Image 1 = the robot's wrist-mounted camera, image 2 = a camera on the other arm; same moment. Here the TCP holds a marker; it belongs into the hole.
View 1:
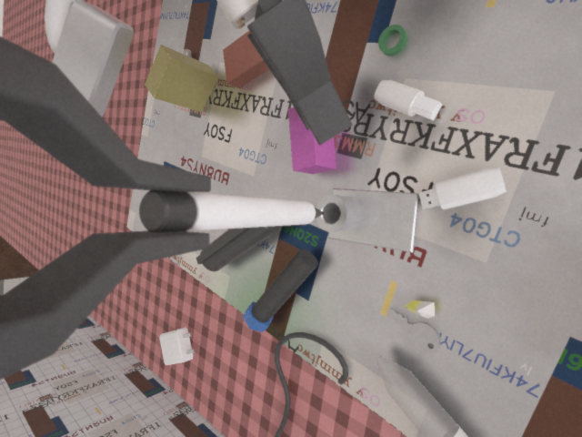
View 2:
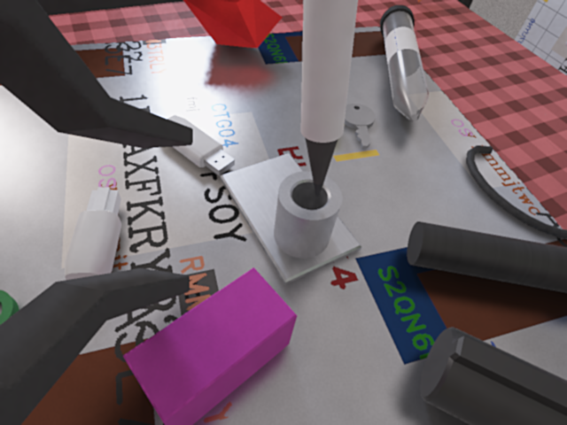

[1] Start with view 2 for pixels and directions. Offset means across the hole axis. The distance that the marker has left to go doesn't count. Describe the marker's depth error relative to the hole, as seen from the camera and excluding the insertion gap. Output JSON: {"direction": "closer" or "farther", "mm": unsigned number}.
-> {"direction": "closer", "mm": 3}

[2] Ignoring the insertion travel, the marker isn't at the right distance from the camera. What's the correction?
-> Move it farther from the camera.

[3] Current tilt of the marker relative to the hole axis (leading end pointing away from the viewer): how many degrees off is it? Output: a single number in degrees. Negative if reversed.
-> -7

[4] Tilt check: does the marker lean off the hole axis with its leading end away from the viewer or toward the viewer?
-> toward

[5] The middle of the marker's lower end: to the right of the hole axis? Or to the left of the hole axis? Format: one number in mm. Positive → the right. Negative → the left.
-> 3

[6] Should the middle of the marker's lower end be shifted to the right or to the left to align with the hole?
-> left

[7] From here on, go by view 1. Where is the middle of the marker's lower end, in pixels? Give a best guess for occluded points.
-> [323, 213]

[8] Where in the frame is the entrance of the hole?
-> [330, 213]

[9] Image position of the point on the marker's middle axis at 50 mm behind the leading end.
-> [290, 212]

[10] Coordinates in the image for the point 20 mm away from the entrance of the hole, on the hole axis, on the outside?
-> [315, 213]

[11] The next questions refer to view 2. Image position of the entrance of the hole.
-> [310, 194]

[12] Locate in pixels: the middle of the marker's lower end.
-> [317, 195]

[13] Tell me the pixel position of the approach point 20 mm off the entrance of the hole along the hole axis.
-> [317, 159]

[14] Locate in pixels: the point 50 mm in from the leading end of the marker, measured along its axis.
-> [325, 75]

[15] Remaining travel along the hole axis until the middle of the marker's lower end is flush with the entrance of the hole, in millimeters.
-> 4 mm

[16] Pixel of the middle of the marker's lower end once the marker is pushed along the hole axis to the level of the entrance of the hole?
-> [316, 201]

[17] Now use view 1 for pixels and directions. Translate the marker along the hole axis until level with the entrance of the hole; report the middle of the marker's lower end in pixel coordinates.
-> [325, 213]

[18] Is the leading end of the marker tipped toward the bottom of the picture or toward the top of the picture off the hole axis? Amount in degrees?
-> 0°
